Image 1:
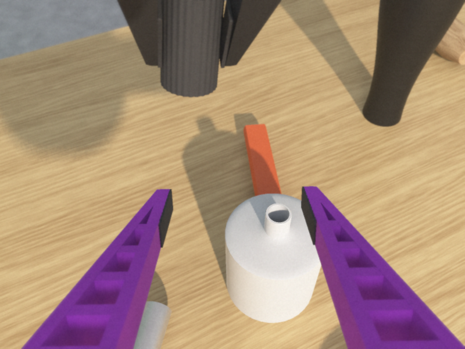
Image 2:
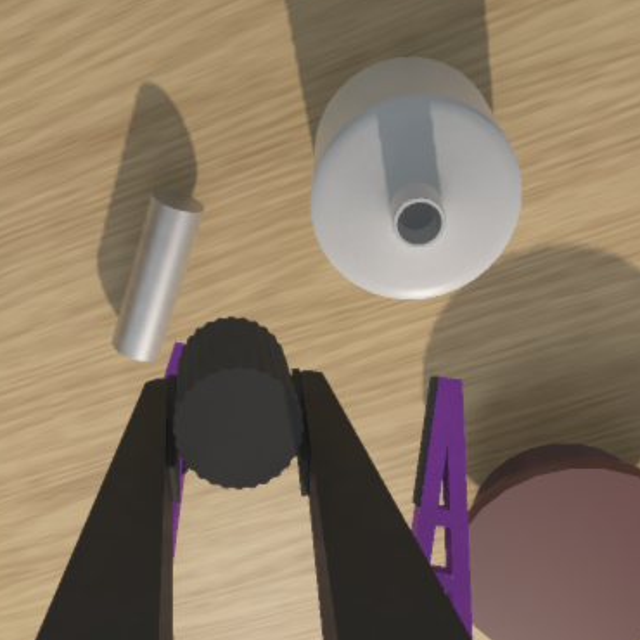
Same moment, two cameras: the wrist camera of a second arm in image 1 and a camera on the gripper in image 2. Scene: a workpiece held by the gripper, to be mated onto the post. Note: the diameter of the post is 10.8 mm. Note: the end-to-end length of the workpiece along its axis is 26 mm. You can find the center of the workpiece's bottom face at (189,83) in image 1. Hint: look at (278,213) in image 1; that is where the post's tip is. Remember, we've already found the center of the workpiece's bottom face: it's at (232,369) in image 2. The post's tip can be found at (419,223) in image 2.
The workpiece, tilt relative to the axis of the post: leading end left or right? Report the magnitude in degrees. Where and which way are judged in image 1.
left, 6°
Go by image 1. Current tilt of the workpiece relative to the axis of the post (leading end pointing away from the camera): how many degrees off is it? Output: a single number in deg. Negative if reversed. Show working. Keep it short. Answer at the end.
If it were straight, the workpiece would be seen about 53° from end-on
It's seen about 62° from end-on
Its back end leans 62 - 53 = 9° farther from the camera, so its leading end points closer to the camera
Answer: -9
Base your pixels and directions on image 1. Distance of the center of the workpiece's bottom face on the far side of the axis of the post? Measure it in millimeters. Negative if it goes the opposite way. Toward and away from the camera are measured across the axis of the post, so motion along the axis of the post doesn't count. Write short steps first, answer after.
Image 1: leading end at (189,83), post at (278,213)
Image 2: leading end at (232,369), post at (419,223)
Let g be the gap along the axis, d the offset away from image 1's camera, and s the offset to the right in image 1
s ≈ -31.0 mm
In image 1 it looks 33.0 mm out along the axis: 0.59 g + 0.8 d + 0.12 s = 33.0
In image 2 it looks 14.1 mm out along the axis: 0.32 g - 0.87 d + 0.38 s = 14.1
Solving: g = 68.4 mm, d = -4.6 mm
Answer: -4.6
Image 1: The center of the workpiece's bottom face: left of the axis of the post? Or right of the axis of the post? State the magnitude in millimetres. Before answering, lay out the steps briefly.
Leading end at (189,83), post at (278,213)
Gap along the axis ≈ 68.9 mm
Pushed straight on, it lands at (202,221)
Its miss has a component of 76.1 px left
Scale that way ≈ 2.45 px/mm
Offset = 76.1 / 2.45 = 31.1 mm
Answer: left, 31.1 mm
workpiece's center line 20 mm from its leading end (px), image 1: (192,12)
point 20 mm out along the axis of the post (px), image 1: (282,182)
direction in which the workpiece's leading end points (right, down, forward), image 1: [-0.10, 0.77, 0.63]
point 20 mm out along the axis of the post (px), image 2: (426,257)
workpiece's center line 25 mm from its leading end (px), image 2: (238,427)
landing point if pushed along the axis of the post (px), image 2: (263,222)
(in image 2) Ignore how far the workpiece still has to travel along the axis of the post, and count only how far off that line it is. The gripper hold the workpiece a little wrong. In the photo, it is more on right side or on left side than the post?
Left side
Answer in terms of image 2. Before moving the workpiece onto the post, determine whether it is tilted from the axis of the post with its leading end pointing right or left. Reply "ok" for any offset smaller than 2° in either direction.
left
